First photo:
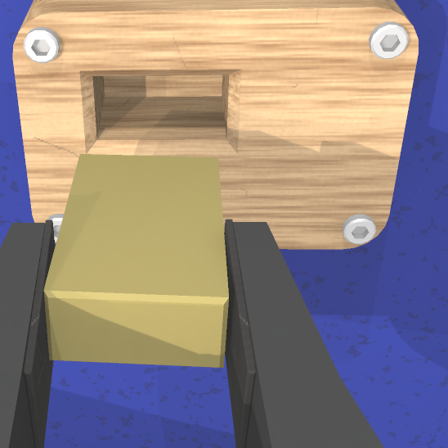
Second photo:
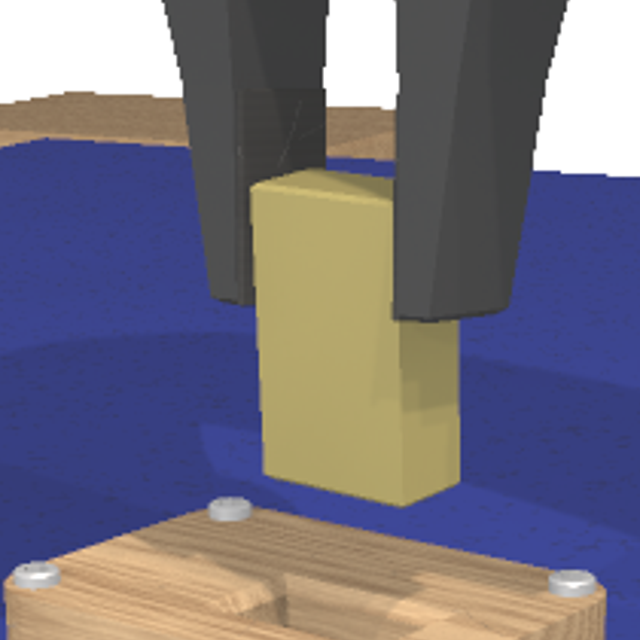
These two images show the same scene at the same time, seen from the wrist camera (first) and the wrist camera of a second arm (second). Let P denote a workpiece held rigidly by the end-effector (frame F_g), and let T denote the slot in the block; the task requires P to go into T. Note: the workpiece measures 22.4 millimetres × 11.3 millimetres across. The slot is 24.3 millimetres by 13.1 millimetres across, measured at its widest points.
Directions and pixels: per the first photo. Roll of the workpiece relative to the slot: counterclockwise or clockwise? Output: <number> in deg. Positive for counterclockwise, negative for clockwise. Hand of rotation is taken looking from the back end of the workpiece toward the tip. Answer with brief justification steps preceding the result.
Across its tip, its midline runs from (85, 182) to (212, 185)
Matched to the slot, that would run from (85, 183) to (212, 184)
So it's rolled about 1° clockwise
Answer: -1
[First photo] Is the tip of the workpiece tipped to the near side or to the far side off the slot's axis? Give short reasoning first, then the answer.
Tip at (148, 184)
30 mm back along its center line: (138, 297)
If it were straight, that would be at (141, 305)
The difference has a component of 8.4 px to the near side
At about 5.74 px/mm, that's 8.4 / 5.74 = 1.5 mm
Its back end leans asin(1.5 / 30) = 3° that way, so its tip points to the far side
Answer: far side
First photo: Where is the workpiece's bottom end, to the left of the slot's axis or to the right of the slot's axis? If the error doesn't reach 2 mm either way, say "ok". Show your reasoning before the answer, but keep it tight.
Tip at (148, 184), slot at (160, 113)
Gap along the axis ≈ 15.8 mm
Pushed straight in, it lands at (151, 137)
Its miss has a component of 8.2 px left
Scale that way ≈ 5.49 px/mm
Offset = 8.2 / 5.49 = 1.5 mm
Answer: ok
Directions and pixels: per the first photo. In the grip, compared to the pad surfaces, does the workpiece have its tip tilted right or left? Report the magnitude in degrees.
right, 3 degrees
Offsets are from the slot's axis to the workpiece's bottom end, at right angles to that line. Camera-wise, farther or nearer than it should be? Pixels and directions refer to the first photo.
Farther
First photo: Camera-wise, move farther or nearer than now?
Nearer
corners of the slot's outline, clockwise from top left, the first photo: (91, 81), (229, 79), (227, 145), (95, 145)
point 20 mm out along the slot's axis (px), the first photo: (158, 172)
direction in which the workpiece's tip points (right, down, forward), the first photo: [0.07, -0.49, 0.87]
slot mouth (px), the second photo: (327, 609)
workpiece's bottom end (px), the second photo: (361, 482)
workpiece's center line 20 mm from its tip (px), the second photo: (356, 325)
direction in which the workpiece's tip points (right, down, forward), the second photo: [0.04, 0.91, 0.41]
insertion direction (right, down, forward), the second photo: [0.02, 0.93, 0.36]
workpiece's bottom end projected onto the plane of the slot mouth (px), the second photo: (362, 602)
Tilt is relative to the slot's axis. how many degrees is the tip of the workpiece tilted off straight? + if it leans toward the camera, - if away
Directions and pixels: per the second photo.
-3°
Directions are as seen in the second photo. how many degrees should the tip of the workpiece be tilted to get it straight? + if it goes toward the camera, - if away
+3°
